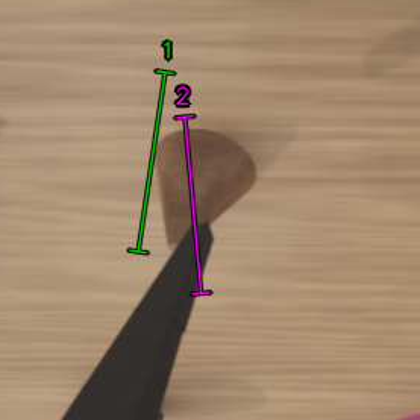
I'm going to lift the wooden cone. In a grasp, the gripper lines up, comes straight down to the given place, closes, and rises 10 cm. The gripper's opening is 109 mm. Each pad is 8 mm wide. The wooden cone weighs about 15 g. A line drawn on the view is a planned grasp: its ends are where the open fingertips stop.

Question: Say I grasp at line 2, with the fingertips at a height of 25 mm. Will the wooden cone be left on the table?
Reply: No
